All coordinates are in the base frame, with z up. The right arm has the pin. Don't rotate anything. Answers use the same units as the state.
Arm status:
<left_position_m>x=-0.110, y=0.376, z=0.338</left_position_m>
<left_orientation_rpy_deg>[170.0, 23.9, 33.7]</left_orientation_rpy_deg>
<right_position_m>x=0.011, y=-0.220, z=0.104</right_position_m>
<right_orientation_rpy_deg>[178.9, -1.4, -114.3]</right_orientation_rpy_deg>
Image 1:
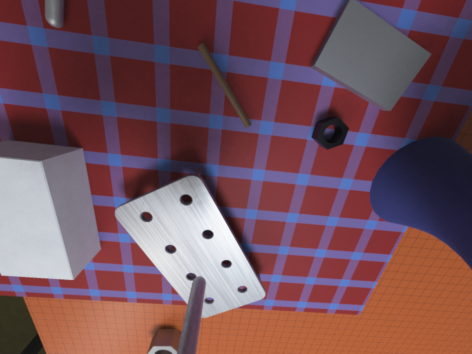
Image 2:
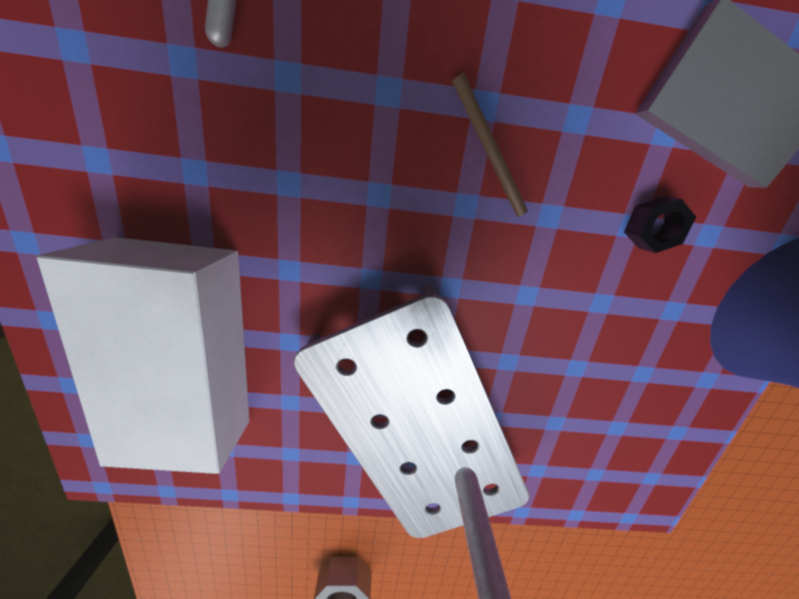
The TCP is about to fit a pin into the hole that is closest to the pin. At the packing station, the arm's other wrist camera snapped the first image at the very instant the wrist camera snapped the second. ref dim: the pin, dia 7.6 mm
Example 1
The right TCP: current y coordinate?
-0.220
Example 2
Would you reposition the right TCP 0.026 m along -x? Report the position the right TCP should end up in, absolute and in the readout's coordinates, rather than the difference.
x=-0.015, y=-0.220, z=0.104
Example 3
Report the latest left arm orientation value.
[170.0, 23.9, 33.7]
